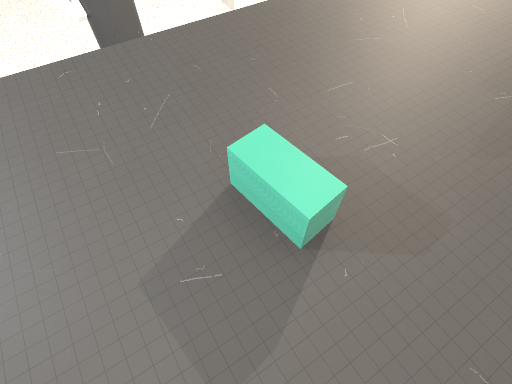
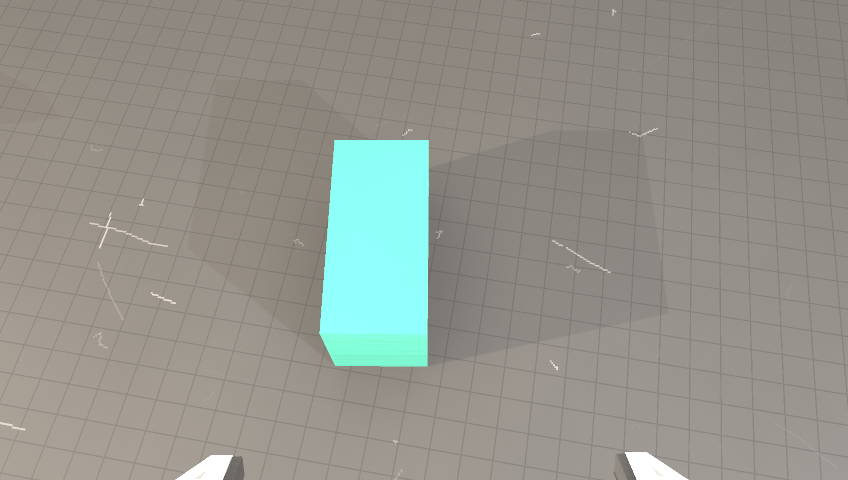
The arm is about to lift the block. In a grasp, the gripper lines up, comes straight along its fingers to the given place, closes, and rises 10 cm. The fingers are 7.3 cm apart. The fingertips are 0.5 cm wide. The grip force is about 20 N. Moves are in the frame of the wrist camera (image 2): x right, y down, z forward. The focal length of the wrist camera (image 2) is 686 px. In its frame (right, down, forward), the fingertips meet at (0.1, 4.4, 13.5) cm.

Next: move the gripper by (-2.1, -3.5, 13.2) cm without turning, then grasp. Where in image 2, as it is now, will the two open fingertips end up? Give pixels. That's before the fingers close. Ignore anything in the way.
(278, 263) and (465, 262)

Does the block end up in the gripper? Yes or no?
Yes

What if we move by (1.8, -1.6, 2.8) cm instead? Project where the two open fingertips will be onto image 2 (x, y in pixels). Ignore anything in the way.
(349, 361) and (657, 358)

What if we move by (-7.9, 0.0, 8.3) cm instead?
(63, 379) and (292, 378)

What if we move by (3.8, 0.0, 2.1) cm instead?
(432, 434) and (753, 432)

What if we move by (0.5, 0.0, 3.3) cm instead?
(299, 420) and (596, 418)
